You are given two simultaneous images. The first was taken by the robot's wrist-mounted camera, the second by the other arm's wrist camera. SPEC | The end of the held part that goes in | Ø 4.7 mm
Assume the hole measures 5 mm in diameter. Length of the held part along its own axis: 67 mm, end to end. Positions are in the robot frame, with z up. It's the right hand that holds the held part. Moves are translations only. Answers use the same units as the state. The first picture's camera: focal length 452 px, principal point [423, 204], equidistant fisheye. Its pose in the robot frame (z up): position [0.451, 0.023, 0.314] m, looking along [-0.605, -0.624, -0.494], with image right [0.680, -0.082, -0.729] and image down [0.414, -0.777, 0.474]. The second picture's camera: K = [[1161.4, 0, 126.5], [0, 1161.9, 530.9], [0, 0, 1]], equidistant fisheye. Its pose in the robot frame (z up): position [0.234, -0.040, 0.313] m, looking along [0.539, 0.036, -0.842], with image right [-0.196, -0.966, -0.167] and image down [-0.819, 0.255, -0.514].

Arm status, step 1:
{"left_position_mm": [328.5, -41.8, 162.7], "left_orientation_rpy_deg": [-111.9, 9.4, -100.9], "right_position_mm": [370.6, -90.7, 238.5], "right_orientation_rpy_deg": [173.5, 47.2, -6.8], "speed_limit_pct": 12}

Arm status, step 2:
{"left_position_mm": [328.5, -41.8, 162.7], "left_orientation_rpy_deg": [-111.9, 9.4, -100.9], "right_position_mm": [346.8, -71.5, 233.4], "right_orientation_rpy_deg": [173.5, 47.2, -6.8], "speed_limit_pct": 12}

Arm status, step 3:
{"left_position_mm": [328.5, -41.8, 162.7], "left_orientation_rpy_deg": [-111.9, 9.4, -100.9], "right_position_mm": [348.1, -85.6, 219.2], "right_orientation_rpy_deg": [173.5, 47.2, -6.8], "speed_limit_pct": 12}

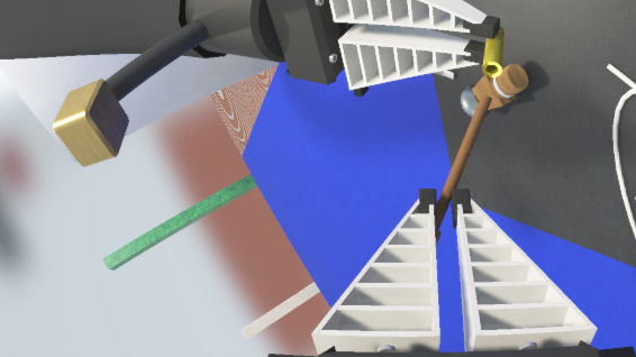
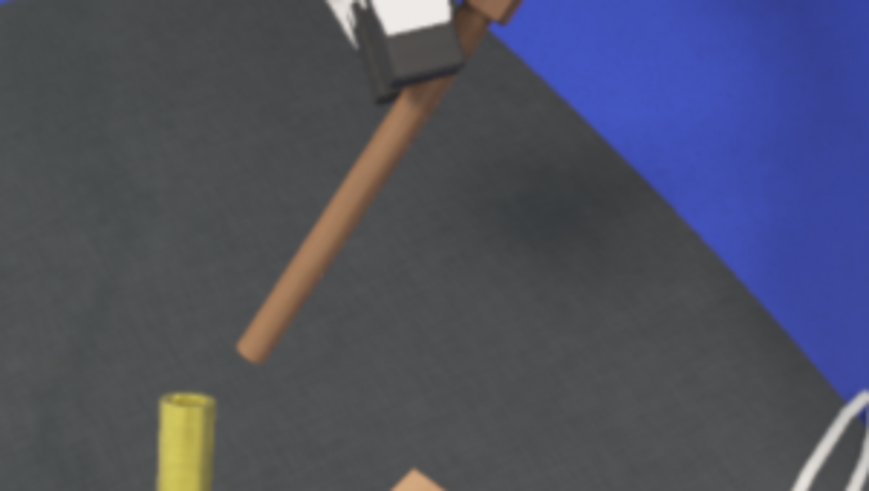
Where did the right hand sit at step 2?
[346.8, -71.5, 233.4]
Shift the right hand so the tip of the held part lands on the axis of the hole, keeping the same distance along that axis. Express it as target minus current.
[3.0, 8.4, 0.8]
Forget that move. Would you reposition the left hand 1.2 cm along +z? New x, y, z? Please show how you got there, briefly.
Now at [328.5, -41.8, 162.7]
Move by [0.0, 0.0, 12.0]
x: 328.5 + 0.0 = 328.5
y: -41.8 + 0.0 = -41.8
z: 162.7 + 12.0 = 174.7
Answer: [328.5, -41.8, 174.7]
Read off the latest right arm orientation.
[173.5, 47.2, -6.8]
